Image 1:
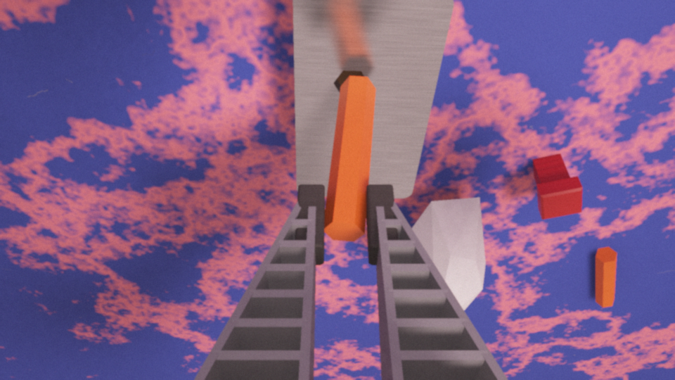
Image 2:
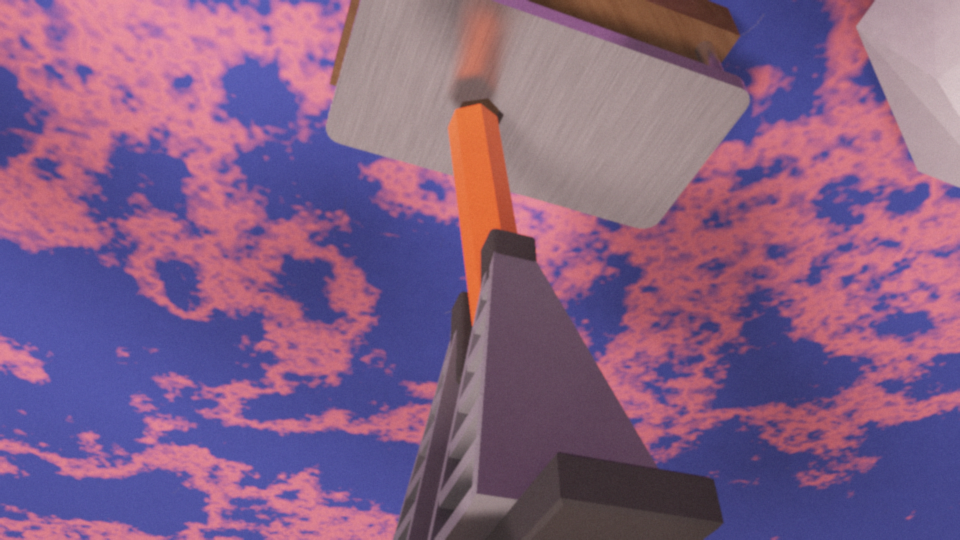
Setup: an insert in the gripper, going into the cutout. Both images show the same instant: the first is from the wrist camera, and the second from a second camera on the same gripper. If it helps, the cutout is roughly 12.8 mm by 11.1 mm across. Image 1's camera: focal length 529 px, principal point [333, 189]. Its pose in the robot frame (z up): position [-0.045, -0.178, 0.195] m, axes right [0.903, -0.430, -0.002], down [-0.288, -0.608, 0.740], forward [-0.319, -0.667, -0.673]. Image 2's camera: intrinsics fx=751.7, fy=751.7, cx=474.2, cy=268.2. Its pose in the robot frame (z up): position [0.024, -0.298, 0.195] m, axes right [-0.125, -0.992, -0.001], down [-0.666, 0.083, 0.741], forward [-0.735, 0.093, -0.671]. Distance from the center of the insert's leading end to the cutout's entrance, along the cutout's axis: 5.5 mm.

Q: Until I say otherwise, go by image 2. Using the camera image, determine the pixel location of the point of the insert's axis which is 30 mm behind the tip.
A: [486, 218]

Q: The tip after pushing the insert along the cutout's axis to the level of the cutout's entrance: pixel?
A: [472, 108]

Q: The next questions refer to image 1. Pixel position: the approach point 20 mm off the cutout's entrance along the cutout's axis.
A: [352, 120]

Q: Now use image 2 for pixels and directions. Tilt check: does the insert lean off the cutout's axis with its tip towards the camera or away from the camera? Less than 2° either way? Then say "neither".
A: towards

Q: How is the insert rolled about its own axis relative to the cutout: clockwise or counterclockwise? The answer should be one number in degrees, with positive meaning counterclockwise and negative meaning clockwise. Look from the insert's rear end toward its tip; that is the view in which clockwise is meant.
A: +2.2

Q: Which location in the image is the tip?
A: [472, 122]

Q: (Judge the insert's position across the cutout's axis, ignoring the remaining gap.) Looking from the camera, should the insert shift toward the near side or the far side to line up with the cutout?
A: Far side

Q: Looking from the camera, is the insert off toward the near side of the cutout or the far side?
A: Near side

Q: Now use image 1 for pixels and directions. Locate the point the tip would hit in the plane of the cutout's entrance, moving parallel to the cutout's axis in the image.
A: [357, 78]

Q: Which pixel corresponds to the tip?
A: [358, 87]

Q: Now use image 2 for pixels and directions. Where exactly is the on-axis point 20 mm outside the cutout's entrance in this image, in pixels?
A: [479, 170]

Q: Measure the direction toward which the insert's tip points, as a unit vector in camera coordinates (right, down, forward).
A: [-0.11, -0.82, 0.56]

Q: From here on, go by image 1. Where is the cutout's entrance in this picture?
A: [351, 83]

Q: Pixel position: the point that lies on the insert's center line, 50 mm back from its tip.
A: [345, 209]

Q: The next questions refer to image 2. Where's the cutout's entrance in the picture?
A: [478, 118]

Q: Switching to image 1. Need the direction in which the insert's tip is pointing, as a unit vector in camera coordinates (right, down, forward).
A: [0.10, -0.83, 0.55]
